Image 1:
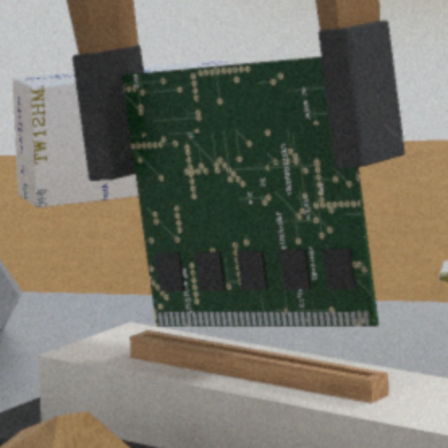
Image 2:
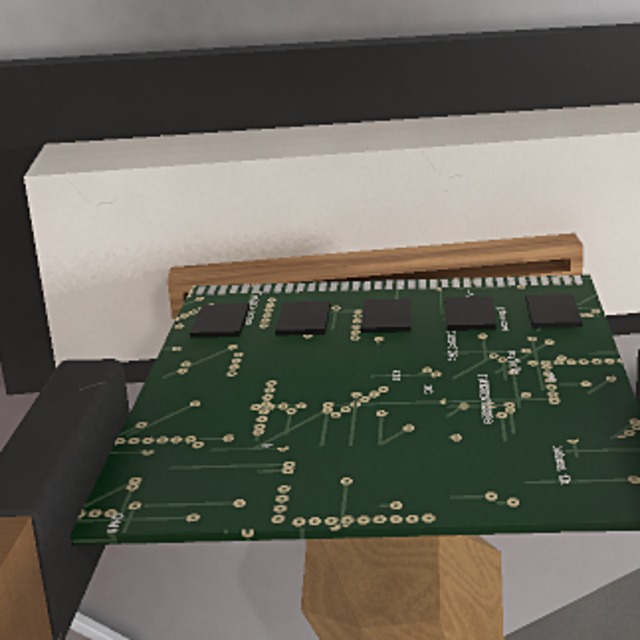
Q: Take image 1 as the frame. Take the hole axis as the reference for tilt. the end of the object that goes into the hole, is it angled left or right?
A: right

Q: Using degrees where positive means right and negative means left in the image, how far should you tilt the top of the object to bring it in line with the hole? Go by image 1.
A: 6°

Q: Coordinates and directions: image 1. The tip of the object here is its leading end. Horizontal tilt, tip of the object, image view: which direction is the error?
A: Right

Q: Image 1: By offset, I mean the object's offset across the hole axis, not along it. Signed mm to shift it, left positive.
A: 2.6 mm

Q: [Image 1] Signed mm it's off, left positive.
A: -2.6 mm

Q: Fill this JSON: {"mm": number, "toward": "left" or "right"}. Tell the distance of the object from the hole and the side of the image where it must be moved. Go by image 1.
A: {"mm": 2.6, "toward": "left"}

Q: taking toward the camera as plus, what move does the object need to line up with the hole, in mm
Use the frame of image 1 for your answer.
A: +1.5 mm

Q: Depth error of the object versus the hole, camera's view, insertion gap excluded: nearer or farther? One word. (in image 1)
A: farther

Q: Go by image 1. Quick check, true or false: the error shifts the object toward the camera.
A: False

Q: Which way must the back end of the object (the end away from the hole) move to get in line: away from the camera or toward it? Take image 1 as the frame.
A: Toward it

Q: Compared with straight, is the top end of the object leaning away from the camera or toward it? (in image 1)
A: Away

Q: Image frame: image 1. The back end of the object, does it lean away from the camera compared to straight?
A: Yes
